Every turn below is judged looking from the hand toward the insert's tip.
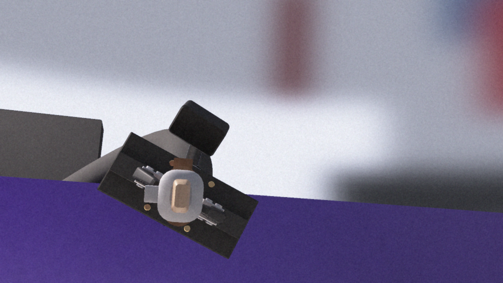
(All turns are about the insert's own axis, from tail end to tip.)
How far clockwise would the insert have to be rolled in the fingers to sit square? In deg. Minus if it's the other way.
-25
